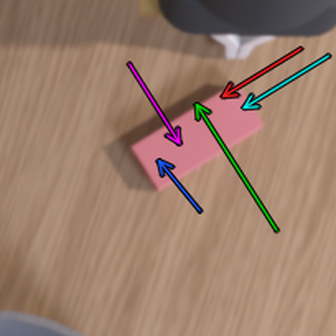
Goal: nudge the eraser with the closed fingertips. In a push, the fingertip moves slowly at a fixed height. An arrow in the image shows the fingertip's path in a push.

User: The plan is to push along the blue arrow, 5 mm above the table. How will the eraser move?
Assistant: It slides, and turns clockwise by about 35° (seen from above).
